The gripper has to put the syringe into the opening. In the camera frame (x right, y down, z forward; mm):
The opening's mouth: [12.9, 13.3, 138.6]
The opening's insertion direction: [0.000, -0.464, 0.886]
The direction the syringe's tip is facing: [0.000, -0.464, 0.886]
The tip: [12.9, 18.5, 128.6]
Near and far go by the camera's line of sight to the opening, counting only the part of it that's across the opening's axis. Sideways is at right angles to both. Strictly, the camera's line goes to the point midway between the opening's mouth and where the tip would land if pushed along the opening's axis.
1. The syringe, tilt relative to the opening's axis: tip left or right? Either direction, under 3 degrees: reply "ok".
ok
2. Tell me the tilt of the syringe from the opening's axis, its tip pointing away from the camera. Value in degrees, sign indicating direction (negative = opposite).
0
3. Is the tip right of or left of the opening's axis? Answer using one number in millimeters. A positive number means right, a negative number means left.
0.0
